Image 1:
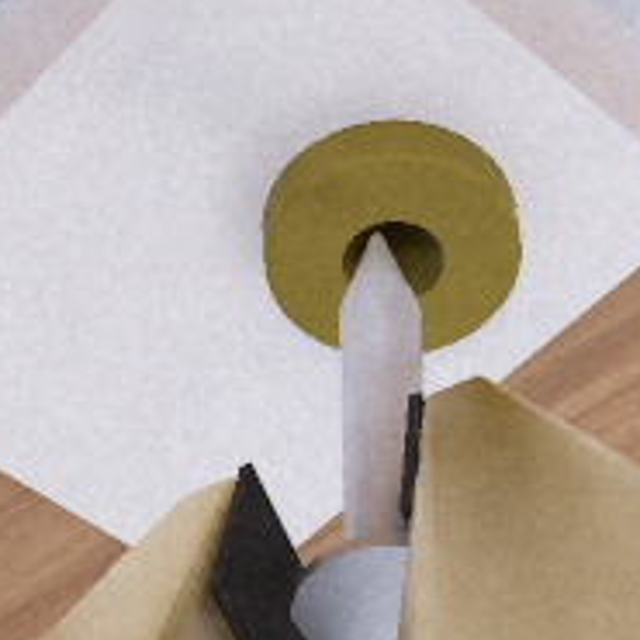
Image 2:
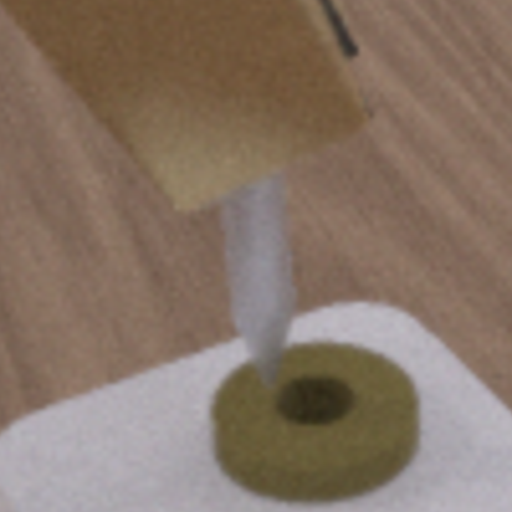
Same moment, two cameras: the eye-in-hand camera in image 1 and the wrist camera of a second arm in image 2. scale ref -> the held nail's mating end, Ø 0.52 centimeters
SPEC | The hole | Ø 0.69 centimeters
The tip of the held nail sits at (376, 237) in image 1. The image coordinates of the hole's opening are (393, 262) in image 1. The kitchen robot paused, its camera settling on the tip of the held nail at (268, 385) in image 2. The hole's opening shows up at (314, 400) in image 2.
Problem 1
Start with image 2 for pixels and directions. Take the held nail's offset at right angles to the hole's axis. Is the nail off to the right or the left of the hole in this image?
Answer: The left
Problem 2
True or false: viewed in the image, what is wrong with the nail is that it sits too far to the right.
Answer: False
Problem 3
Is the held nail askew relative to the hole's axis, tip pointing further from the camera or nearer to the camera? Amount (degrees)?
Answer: further, 2 degrees
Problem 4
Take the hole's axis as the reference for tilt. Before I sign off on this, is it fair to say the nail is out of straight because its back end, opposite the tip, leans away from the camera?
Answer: No
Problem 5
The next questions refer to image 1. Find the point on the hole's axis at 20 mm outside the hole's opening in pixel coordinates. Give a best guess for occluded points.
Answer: (412, 464)
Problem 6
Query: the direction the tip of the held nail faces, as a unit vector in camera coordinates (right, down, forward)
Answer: [-0.04, -0.73, 0.68]
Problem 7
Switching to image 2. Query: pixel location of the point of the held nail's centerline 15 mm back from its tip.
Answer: (257, 239)
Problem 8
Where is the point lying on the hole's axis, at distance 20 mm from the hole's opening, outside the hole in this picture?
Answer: (301, 199)
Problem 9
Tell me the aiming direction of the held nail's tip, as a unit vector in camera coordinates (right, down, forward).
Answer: [0.02, 0.83, 0.56]
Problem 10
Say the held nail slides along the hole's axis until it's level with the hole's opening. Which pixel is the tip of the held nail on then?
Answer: (270, 402)
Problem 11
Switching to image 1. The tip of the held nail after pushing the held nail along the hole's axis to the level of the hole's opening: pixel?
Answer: (375, 221)
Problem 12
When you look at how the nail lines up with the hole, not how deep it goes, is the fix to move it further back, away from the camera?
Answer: Yes
